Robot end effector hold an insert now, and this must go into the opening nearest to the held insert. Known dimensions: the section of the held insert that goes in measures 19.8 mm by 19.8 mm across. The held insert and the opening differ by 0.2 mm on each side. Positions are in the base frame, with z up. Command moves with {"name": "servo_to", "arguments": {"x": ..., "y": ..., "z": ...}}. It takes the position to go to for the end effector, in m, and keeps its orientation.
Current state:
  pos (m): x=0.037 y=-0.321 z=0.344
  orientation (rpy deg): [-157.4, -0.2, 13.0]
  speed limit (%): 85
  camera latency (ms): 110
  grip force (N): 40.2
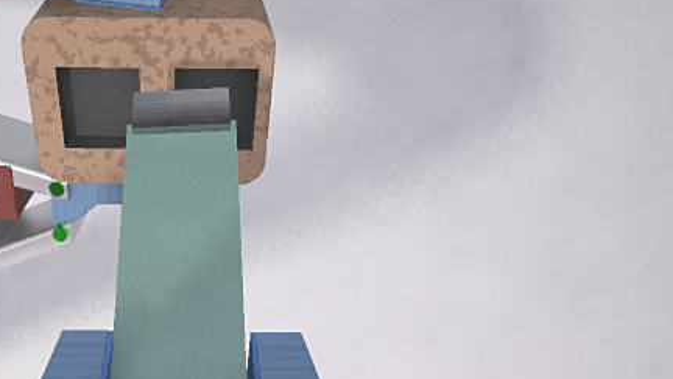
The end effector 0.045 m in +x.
{"name": "servo_to", "arguments": {"x": 0.082, "y": -0.321, "z": 0.344}}
